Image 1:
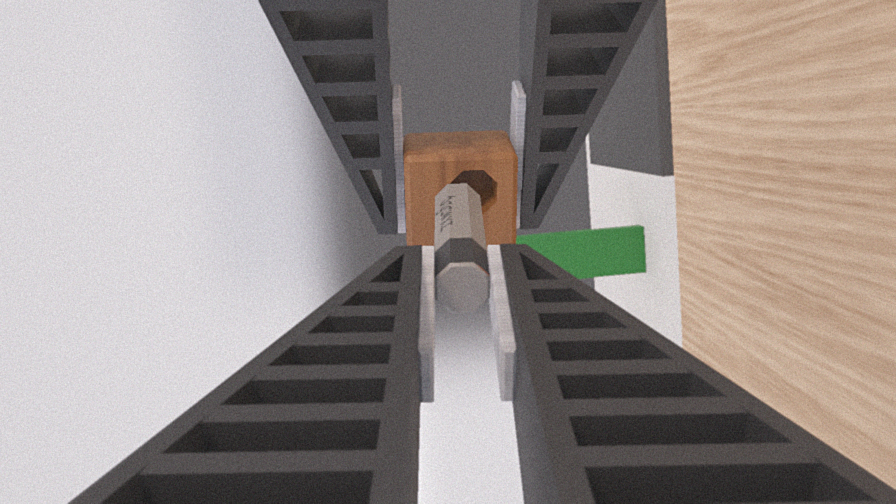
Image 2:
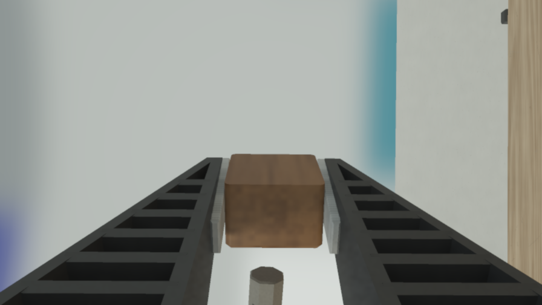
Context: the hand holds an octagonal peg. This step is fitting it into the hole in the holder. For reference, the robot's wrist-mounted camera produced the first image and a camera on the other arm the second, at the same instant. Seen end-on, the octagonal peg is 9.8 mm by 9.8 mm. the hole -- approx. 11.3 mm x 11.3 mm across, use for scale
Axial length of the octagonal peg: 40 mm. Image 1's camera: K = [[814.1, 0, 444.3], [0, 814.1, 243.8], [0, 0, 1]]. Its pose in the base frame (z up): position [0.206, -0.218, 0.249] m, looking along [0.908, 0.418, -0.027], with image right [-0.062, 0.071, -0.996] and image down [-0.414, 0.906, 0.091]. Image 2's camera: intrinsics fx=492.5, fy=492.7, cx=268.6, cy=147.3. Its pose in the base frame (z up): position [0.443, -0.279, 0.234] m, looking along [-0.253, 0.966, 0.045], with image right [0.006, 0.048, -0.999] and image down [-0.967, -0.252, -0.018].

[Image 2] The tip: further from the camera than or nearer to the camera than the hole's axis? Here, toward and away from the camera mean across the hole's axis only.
Nearer

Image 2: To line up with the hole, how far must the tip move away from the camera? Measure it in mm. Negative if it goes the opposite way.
2.0

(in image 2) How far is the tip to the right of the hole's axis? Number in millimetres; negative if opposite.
-4.4

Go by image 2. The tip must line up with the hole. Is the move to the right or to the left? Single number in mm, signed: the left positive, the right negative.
-4.4

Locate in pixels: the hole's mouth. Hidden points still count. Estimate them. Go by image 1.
(473, 192)

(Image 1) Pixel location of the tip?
(457, 203)

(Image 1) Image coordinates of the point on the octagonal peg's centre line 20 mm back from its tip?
(459, 241)

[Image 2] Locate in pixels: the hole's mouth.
(282, 235)

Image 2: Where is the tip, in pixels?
(266, 273)

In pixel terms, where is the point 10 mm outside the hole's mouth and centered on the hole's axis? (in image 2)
(282, 267)

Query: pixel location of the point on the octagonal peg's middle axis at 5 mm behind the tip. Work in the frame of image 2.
(265, 289)

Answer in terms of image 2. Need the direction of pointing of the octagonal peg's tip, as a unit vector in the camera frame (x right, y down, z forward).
[0.06, -0.97, -0.25]

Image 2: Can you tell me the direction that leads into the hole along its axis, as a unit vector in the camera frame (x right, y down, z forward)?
[0.01, -0.97, -0.25]

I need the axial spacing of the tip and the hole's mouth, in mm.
11.2

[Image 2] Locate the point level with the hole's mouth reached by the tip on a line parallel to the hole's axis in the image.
(267, 238)

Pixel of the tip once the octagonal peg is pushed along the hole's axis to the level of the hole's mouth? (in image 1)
(454, 186)
